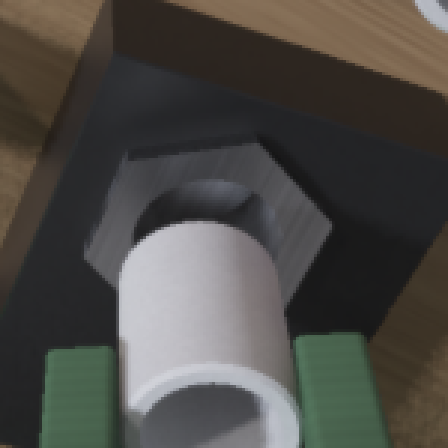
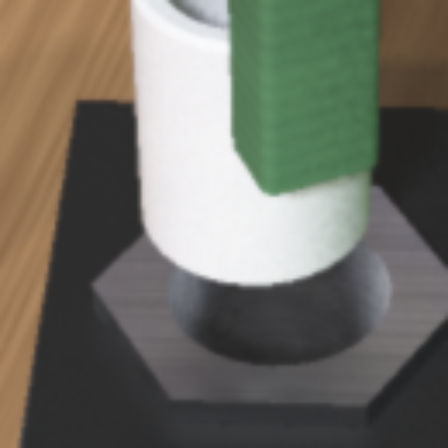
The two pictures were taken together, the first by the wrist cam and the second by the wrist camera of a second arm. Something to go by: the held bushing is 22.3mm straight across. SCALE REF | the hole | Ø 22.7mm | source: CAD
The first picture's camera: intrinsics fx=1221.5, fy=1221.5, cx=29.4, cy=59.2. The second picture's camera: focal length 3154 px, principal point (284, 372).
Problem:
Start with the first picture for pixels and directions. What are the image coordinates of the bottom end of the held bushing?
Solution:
(198, 285)

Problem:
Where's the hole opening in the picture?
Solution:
(206, 241)

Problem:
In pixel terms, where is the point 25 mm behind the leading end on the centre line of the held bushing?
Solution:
(209, 414)

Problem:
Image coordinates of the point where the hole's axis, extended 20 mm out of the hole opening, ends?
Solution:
(219, 329)

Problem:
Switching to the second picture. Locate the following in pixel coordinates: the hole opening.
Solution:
(278, 289)

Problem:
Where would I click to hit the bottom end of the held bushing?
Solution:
(256, 205)

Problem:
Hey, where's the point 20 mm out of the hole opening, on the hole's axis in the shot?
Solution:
(275, 135)

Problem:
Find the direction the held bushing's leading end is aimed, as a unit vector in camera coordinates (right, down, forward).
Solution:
[0.01, 0.71, 0.71]

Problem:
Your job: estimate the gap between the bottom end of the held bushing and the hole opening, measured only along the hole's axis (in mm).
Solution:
13.9 mm

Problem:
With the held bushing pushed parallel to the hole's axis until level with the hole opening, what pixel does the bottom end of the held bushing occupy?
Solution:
(259, 311)

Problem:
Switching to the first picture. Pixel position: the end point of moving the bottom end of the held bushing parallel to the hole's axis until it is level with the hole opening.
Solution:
(190, 227)

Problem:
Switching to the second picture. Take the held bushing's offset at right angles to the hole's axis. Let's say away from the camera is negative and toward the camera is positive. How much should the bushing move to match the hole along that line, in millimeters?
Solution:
-3.2 mm

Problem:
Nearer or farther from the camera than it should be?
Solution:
nearer

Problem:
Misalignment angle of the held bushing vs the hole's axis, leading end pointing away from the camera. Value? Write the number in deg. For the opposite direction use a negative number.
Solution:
2

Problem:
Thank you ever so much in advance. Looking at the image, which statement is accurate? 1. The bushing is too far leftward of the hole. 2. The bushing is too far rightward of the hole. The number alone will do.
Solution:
1

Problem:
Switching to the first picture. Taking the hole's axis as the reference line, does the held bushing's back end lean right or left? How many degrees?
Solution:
Left, 2°

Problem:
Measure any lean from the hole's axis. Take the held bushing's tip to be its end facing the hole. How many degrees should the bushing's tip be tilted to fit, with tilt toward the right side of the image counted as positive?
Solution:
-2°
